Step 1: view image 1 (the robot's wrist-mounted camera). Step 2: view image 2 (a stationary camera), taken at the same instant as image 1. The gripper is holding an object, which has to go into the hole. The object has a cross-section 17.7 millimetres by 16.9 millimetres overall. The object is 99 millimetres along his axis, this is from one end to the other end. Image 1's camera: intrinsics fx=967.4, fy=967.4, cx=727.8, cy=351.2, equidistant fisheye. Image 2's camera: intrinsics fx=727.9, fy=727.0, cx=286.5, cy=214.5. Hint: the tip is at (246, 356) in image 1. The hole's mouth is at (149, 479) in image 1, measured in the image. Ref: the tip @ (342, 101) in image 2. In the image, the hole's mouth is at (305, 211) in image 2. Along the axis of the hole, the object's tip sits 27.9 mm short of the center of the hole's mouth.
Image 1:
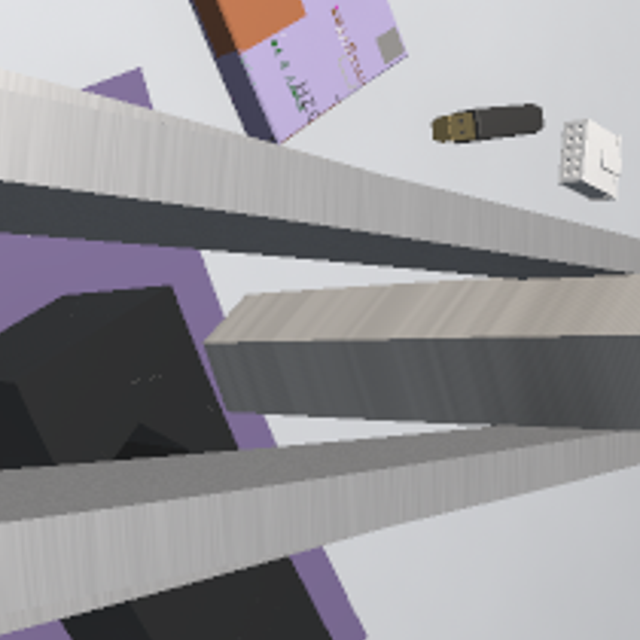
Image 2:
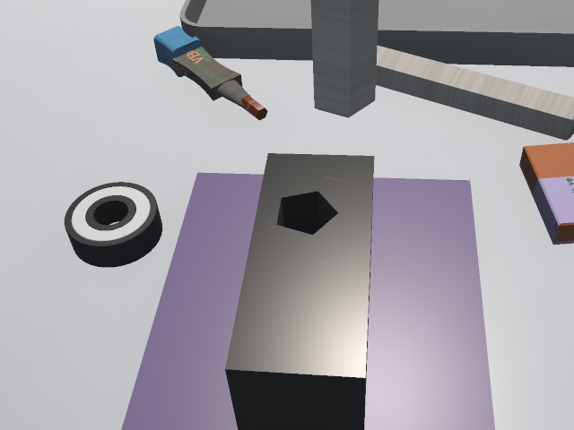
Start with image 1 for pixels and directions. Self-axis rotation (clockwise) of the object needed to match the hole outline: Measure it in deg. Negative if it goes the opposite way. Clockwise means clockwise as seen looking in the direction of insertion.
-4.1
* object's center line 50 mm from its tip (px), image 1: (506, 355)
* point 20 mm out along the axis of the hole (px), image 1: (215, 491)
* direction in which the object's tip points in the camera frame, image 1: [-0.92, 0.01, 0.39]
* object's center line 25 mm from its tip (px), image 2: (342, 25)
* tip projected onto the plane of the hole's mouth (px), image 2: (343, 173)
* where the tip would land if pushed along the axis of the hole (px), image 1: (150, 356)
